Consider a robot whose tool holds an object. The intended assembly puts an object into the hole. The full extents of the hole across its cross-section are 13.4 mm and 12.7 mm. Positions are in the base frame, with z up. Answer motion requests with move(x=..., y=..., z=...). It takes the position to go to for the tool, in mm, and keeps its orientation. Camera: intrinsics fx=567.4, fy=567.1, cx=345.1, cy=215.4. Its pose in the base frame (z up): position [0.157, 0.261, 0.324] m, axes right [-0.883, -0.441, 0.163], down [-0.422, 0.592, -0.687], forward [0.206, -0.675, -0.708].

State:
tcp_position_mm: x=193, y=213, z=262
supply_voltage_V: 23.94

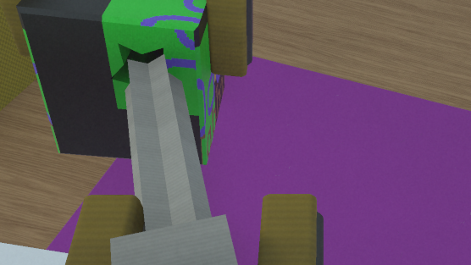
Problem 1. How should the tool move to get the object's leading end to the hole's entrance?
move(x=195, y=212, z=261)
